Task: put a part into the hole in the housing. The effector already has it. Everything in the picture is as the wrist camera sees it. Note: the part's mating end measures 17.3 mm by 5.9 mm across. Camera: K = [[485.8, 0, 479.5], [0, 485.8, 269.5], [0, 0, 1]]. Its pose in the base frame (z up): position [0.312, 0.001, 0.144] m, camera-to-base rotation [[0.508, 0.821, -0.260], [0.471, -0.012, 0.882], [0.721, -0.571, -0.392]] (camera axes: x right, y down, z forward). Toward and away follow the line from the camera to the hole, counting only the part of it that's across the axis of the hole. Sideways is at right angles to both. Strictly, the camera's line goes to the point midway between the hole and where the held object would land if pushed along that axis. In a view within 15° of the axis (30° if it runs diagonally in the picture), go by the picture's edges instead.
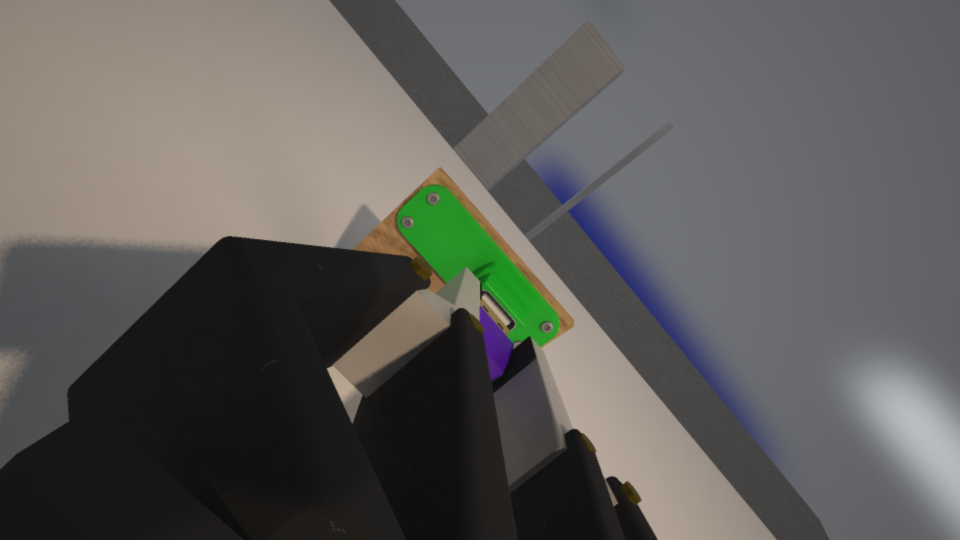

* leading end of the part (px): (489, 317)
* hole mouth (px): (494, 311)
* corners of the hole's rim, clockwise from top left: (472, 298), (484, 288), (517, 324), (504, 334)
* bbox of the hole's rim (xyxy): [472, 288, 517, 334]
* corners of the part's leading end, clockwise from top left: (466, 303), (478, 293), (511, 332), (499, 340)
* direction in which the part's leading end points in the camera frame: [0.24, -0.32, 0.92]
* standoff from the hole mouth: 6.9 mm
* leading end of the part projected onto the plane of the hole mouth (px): (493, 309)
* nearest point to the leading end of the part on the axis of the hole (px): (491, 320)
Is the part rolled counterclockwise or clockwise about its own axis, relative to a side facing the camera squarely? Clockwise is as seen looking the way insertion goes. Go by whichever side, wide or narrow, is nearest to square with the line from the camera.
clockwise
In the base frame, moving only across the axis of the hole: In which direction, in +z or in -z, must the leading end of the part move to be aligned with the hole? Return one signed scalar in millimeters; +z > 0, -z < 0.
-0.1
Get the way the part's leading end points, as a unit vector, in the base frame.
[-0.38, 0.93, 0.00]
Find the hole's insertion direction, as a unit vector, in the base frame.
[-0.42, 0.91, 0.00]
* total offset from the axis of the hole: 1.1 mm
